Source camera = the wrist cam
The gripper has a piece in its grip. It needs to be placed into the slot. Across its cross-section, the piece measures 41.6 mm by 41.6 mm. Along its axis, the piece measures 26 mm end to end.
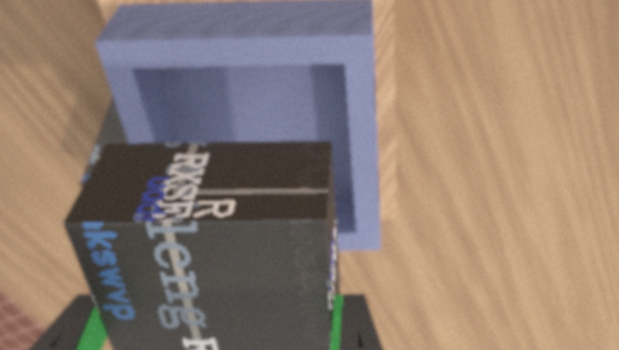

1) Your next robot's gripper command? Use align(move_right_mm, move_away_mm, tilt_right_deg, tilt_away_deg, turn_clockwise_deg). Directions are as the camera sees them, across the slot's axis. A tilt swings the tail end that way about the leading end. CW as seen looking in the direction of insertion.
align(0.3, 2.0, 0, 3, -1)

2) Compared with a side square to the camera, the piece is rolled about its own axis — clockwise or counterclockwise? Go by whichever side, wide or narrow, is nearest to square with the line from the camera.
Counterclockwise
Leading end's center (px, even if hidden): [236, 232]
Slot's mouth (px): [255, 159]
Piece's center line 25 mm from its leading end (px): [218, 314]
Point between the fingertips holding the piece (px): [223, 304]
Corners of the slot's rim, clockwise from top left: [131, 68], [344, 63], [356, 233], [182, 236]
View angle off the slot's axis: 34 deg
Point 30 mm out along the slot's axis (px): [236, 238]
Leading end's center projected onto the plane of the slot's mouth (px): [255, 151]
